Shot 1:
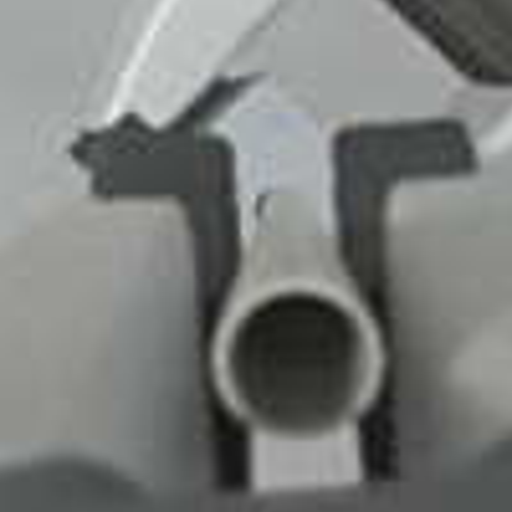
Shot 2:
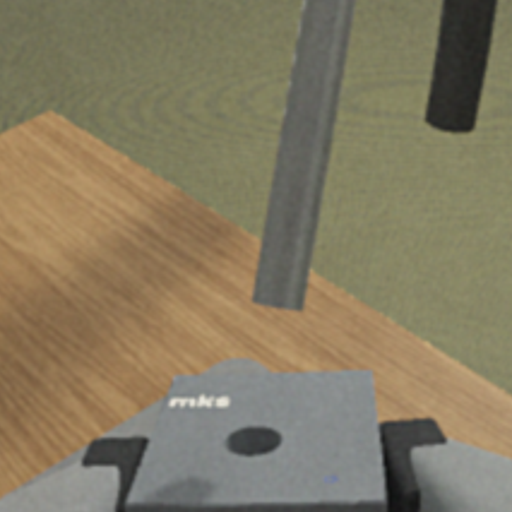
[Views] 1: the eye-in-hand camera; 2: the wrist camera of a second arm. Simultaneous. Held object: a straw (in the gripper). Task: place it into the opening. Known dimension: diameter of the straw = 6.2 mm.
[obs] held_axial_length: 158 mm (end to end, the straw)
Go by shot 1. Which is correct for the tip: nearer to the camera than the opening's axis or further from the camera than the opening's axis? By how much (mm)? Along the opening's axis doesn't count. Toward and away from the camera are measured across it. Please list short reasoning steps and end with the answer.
Shot 1: tip at (286, 208), opening at (278, 212)
Shot 2: tip at (277, 305), opening at (253, 440)
Let g be the gap along the axis, d the offset away from shot 1's camera, and s the offset downward in shot 1
s ≈ -0.5 mm
In shot 1 it looks 1.1 mm out along the axis: 0.35 g + 0.94 d = 1.1
In shot 2 it looks 15.3 mm out along the axis: 0.86 g - 0.33 d + 0.39 s = 15.3
Solving: g = 16.2 mm, d = -4.8 mm
Answer: Nearer, 4.8 mm
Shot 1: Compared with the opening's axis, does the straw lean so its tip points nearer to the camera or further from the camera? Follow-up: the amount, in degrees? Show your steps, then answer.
Tip at (286, 208)
50 mm back along its center line: (288, 226)
If it were straight, that would be at (460, 202)
The difference has a component of 159.7 px nearer to the camera
At about 9.01 px/mm, that's 159.7 / 9.01 = 17.7 mm
Its back end leans asin(17.7 / 50) = 21° that way, so its tip points further from the camera
Answer: Further, 21°
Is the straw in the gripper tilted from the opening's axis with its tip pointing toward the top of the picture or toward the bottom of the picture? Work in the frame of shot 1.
Up
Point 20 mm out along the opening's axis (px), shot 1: (333, 211)
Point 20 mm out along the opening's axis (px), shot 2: (240, 285)
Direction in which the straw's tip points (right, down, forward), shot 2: [-0.17, 0.98, 0.05]
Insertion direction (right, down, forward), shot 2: [0.06, 0.94, 0.33]
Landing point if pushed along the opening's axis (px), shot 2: (285, 426)
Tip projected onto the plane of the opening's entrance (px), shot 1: (245, 209)
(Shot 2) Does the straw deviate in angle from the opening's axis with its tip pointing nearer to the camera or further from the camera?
Nearer
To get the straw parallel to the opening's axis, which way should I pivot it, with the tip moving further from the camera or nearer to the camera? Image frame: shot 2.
Further
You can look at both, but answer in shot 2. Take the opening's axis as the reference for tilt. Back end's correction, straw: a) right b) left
b
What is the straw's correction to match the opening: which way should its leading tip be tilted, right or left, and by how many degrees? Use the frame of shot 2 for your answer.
Right, 14 degrees
